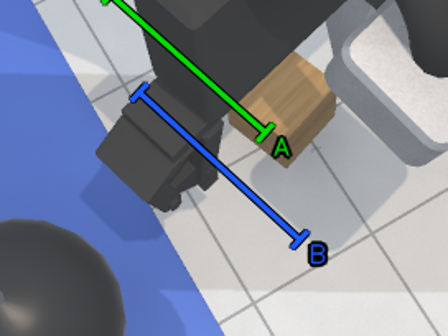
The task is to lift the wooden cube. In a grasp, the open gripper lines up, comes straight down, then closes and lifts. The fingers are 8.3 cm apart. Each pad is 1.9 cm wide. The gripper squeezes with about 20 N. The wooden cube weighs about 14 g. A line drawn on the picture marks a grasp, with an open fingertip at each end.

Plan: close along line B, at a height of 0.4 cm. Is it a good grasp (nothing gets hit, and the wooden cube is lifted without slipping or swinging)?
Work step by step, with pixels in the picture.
Open fingertips: [139, 92] and [299, 239]
Way in: clear.
Between the pads: nothing. They close 0.6 cm to the side of it.
Answer: No.
